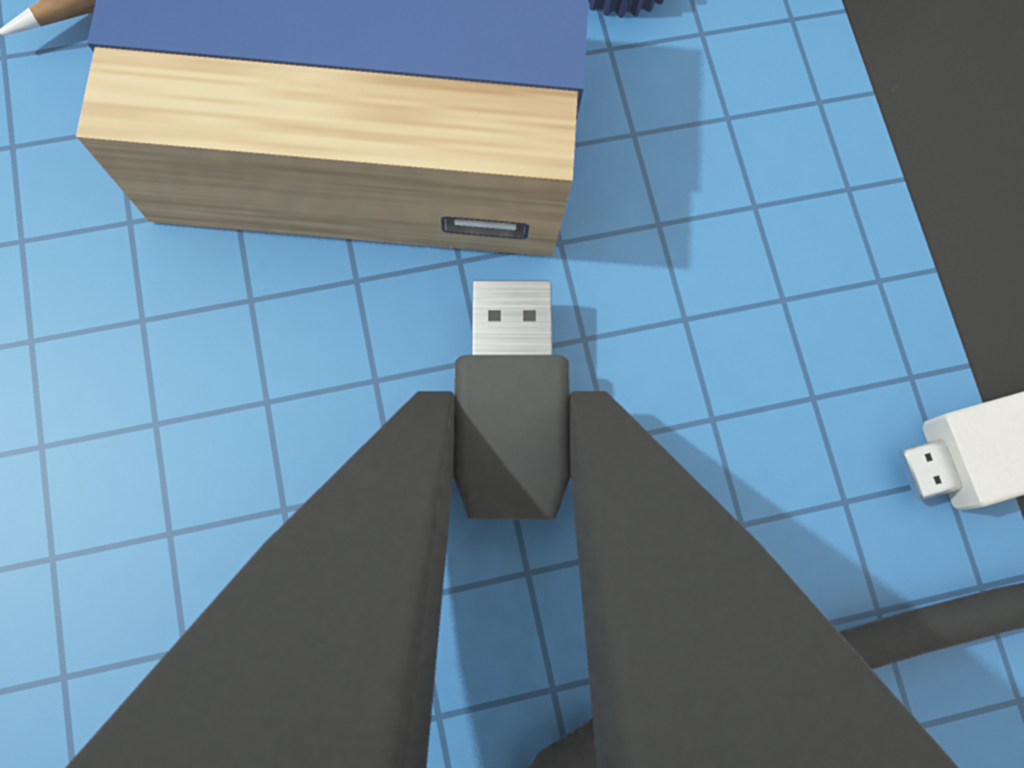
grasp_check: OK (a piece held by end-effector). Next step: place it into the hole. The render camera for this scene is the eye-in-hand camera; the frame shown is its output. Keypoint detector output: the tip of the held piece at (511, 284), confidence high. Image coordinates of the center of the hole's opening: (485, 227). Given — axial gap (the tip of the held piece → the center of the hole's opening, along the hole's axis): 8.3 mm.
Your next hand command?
Swing the piece's tail end 4° to the left, pivoting on its tip. Twist it 3° clockwise, as seen from its tail end. Shift the piece 4.9 mm to the left and 1.6 mm toward the viewer. Then push it straight in.
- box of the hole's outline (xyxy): [444, 217, 526, 237]
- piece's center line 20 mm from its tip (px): (511, 411)
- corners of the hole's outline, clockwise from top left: (444, 217), (526, 224), (523, 237), (445, 231)
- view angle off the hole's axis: 66°
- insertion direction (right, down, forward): [0.07, -0.97, 0.24]
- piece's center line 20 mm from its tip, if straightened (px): (502, 410)
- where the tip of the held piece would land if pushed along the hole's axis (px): (515, 234)
